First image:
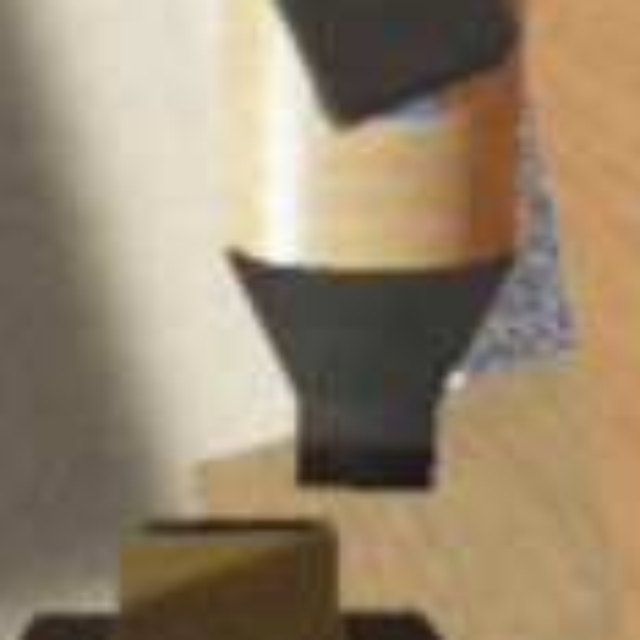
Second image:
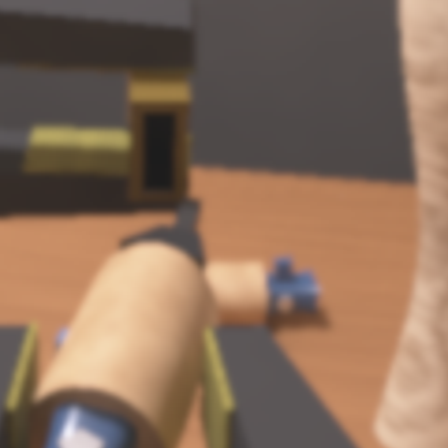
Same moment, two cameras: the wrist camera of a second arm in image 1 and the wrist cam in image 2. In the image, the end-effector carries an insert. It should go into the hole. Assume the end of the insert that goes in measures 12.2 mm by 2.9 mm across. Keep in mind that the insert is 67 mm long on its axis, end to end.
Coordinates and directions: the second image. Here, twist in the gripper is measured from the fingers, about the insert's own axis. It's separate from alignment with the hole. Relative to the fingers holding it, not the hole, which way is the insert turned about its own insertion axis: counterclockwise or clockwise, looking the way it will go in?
Clockwise
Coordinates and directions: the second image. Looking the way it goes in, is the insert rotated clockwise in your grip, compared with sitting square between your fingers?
Yes
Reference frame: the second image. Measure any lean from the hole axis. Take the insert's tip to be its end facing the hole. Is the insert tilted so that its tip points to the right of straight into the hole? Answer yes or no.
yes
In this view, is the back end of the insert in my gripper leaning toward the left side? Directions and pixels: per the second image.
Yes
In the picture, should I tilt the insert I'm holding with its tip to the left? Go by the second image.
Yes
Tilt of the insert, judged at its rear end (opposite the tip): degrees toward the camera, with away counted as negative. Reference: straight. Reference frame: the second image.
2.0°
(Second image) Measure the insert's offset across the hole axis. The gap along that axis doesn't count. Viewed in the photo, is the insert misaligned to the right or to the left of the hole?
Right
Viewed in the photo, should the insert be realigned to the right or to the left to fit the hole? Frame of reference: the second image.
Left
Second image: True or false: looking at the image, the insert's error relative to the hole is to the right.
True
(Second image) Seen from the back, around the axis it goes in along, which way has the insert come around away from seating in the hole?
Clockwise
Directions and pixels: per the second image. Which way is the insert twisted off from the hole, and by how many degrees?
Clockwise, 5.2°
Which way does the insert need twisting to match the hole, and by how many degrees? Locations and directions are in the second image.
Counterclockwise, 5.2°
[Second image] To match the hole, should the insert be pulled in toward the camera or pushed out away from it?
Pulled in
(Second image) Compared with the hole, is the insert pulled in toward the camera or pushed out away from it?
Pushed out
